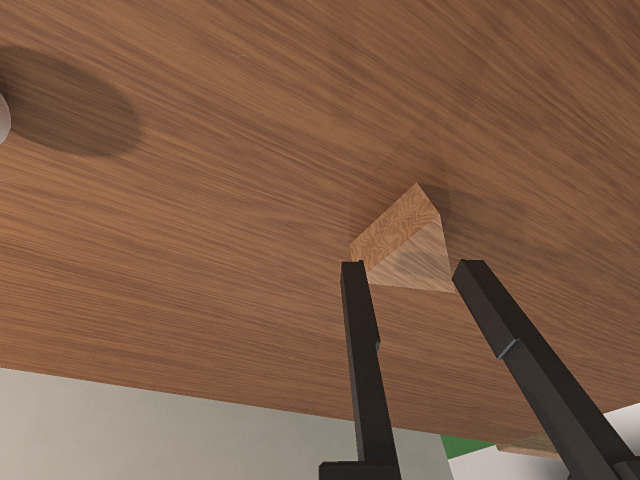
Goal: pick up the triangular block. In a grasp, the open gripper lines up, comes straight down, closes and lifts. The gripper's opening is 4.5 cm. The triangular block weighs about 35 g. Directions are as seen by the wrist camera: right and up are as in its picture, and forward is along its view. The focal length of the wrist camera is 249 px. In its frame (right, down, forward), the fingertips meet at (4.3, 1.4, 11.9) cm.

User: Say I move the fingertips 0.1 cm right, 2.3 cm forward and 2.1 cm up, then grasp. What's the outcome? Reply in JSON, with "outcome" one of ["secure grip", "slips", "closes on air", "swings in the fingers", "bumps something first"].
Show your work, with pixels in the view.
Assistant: Open fingertips: (357, 229) and (435, 228)
Their height above the table: 1.9 cm
Way in: a finger hits the triangular block at (447, 252).
Answer: {"outcome": "bumps something first"}
